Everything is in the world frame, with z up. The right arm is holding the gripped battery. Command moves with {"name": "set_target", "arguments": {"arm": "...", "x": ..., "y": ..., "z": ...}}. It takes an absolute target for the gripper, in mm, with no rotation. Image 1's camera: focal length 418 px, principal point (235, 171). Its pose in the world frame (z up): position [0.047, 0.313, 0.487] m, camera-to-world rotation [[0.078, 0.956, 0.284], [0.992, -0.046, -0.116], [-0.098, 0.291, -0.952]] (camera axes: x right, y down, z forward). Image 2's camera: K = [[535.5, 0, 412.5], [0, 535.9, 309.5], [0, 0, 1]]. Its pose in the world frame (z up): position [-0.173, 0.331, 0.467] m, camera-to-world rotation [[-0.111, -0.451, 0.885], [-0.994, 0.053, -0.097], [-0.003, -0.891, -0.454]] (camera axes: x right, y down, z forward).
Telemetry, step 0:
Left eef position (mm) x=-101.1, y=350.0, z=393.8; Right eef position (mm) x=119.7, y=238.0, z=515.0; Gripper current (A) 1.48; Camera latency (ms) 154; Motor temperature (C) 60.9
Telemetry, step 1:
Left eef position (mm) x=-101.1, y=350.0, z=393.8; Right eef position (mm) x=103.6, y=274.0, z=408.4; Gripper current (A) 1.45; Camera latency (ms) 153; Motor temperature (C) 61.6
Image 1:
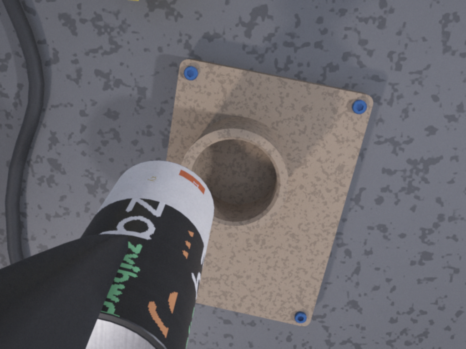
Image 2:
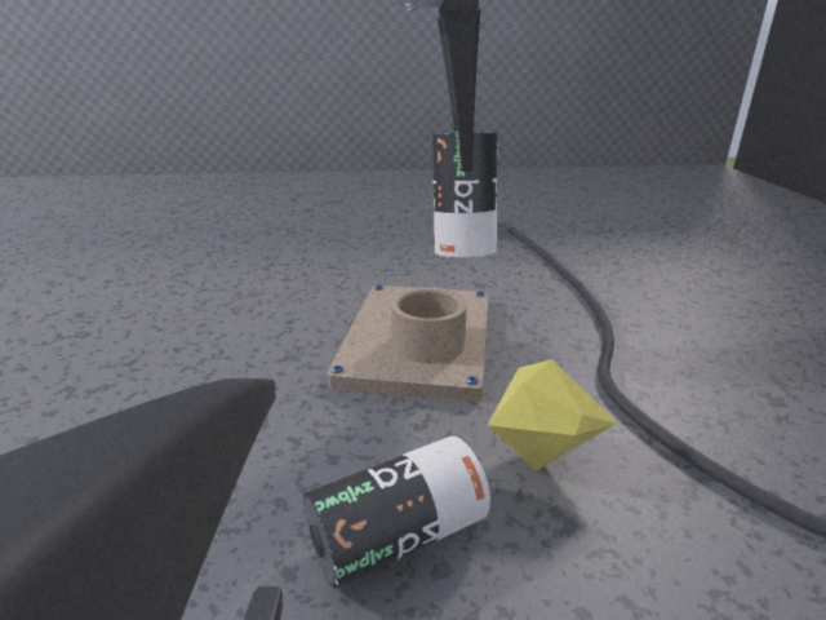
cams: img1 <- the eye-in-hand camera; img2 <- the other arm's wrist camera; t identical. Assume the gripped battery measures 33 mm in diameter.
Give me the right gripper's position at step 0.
x=119.7, y=238.0, z=515.0
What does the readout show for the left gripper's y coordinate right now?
350.0 mm
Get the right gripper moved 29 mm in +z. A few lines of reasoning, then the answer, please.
Now at x=103.6, y=274.0, z=408.4
Move by x=0.0, y=0.0, z=29.0
x: 103.6 + 0.0 = 103.6
y: 274.0 + 0.0 = 274.0
z: 408.4 + 29.0 = 437.4
Final answer: {"name": "set_target", "arguments": {"arm": "right", "x": 103.6, "y": 274.0, "z": 437.4}}
